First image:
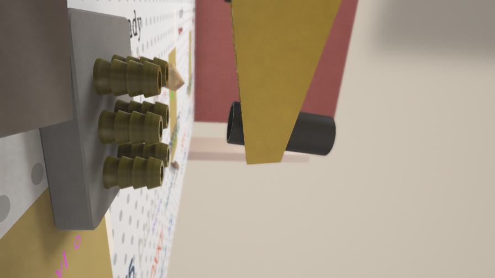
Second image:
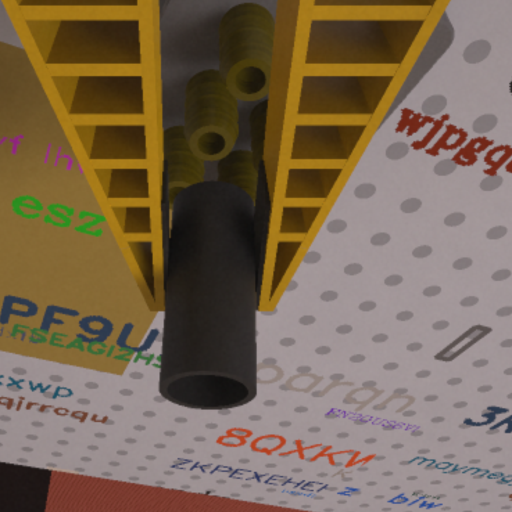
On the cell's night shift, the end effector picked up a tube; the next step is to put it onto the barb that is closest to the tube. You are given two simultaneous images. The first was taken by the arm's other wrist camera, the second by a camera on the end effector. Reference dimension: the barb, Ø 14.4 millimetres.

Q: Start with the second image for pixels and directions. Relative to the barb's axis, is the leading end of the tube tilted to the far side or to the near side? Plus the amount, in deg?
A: near side, 6.5 degrees
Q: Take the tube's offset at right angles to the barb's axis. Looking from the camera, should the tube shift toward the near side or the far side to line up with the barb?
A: Far side
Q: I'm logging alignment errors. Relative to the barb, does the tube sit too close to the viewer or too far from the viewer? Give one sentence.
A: It sits too close to the viewer.
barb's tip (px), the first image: (160, 129)
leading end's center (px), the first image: (230, 122)
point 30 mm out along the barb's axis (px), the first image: (232, 131)
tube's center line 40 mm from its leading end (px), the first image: (318, 134)
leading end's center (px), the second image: (213, 207)
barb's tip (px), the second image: (211, 143)
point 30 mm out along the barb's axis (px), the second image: (211, 227)
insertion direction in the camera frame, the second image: [0.02, -0.78, 0.63]
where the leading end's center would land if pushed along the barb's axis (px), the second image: (213, 127)
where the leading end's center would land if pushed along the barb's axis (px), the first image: (159, 119)
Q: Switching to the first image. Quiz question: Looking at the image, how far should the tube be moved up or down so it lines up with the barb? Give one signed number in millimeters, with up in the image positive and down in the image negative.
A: -4.0 mm
